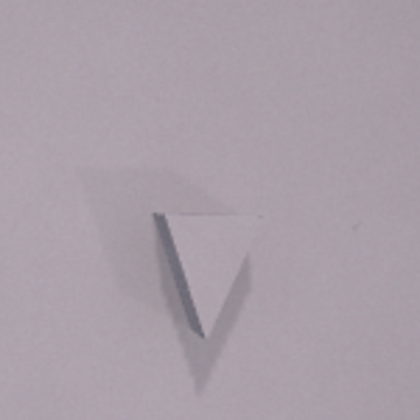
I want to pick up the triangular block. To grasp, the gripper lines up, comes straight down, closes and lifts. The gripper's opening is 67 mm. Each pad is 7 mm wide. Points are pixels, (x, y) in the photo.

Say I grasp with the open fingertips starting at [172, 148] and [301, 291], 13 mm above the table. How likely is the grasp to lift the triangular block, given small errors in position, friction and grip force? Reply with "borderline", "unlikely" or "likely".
borderline
